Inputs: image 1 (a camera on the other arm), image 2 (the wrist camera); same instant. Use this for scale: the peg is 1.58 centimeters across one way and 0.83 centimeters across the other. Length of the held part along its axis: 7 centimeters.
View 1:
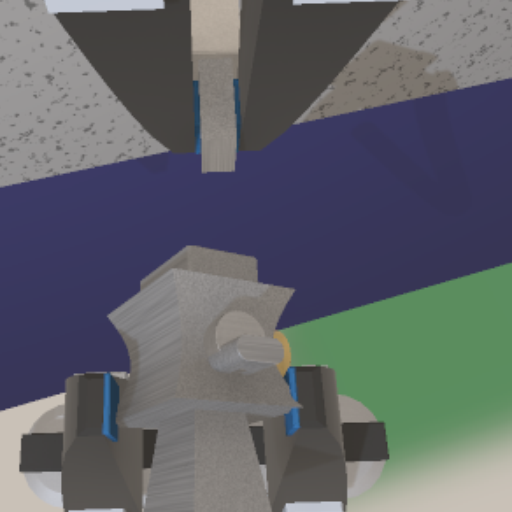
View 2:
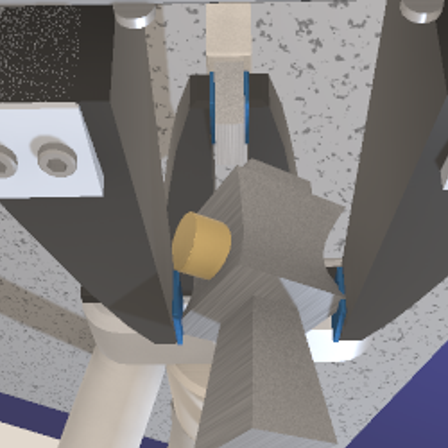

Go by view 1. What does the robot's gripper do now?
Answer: Turn the held part 30 deg counterclockwise, as seen from its rear end. Shift the held part 6.6 mm right and 8.6 mm toward the camera. Then slide it straight on.
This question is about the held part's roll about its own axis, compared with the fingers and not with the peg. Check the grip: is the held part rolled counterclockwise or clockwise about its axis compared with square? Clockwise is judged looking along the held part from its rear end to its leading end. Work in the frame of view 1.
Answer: clockwise
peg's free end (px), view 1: (218, 156)
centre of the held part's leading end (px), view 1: (196, 270)
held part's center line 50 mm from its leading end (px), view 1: (204, 492)
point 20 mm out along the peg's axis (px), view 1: (222, 231)
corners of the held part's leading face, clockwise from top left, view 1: (138, 282), (188, 243), (258, 257), (202, 292)
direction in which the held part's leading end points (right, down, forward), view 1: [-0.03, -0.91, 0.42]
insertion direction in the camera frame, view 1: [-0.03, -0.92, 0.40]
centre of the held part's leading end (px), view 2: (255, 199)
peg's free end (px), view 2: (230, 145)
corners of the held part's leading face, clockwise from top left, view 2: (250, 156), (313, 181), (259, 235), (201, 215)
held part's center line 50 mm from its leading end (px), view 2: (259, 373)
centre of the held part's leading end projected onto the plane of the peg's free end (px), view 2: (253, 121)
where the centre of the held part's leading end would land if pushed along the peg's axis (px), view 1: (193, 174)
